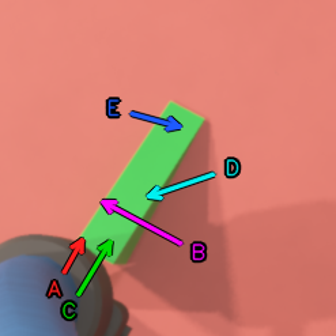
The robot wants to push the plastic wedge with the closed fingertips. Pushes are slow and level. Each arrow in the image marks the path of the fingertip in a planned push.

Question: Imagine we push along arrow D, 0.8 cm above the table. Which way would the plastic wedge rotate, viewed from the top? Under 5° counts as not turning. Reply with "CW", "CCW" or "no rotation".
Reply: CCW
